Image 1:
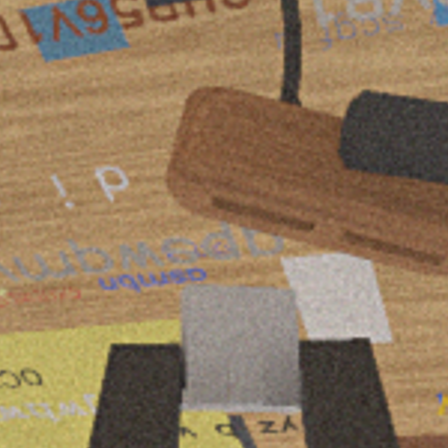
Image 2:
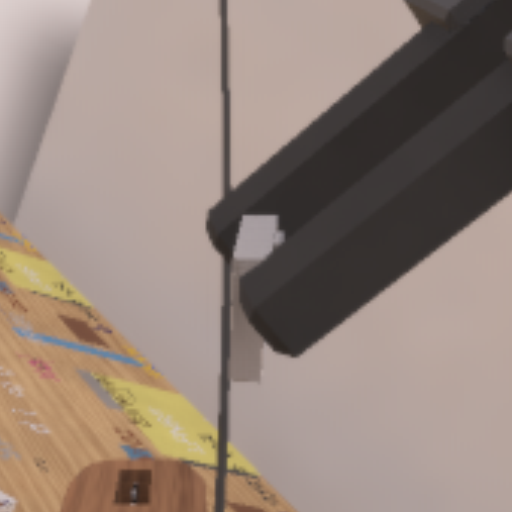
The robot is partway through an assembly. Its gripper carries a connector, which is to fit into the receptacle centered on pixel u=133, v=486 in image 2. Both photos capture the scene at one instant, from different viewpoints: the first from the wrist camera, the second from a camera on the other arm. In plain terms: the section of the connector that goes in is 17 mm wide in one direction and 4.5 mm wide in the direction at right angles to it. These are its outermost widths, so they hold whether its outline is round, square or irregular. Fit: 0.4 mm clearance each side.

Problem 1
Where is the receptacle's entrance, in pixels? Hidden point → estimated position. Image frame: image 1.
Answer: (262, 215)

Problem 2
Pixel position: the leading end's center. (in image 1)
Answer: (238, 289)

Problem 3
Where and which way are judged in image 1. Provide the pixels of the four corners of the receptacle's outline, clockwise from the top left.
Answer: (214, 196), (315, 223), (309, 232), (211, 207)

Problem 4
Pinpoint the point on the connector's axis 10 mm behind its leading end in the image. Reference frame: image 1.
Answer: (239, 353)

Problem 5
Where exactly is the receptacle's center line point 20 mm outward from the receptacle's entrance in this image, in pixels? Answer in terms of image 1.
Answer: (235, 325)

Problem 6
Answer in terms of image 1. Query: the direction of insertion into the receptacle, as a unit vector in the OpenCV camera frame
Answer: [0.24, -0.94, 0.24]

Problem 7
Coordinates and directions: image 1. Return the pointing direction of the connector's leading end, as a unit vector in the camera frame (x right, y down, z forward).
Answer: [-0.01, -0.96, 0.26]

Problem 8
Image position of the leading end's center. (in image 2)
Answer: (248, 357)

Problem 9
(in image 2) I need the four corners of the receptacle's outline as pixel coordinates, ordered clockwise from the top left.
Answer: (119, 470), (151, 469), (149, 503), (113, 504)

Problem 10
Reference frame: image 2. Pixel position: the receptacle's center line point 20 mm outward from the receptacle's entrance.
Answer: (129, 355)

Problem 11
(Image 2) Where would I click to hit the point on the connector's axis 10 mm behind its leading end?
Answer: (252, 292)

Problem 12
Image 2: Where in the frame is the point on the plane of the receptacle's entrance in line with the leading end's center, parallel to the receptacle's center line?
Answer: (248, 480)

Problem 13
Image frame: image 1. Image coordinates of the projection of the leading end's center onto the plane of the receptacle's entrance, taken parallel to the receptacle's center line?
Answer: (266, 175)

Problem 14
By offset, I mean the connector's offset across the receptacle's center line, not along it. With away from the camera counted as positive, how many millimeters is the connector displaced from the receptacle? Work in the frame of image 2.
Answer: 2.2 mm

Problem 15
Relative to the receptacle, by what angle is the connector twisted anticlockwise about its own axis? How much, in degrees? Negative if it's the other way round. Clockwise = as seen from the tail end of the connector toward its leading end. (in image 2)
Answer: -7

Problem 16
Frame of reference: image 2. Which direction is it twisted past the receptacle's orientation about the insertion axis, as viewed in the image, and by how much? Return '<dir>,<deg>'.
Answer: clockwise,7

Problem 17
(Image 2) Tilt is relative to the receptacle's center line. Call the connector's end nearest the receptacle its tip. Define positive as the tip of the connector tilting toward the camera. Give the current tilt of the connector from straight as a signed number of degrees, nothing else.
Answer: -14

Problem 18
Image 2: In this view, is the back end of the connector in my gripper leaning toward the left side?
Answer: No

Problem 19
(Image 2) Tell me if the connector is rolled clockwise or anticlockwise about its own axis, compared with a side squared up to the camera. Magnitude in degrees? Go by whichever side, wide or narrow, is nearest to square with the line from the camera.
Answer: Clockwise, 3°

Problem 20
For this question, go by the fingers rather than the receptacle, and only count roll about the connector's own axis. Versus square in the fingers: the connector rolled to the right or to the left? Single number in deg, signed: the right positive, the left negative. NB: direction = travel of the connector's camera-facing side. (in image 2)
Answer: -15

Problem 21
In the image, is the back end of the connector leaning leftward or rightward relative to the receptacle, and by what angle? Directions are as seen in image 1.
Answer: Rightward, 15°

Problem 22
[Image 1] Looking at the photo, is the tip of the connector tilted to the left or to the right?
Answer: To the left.
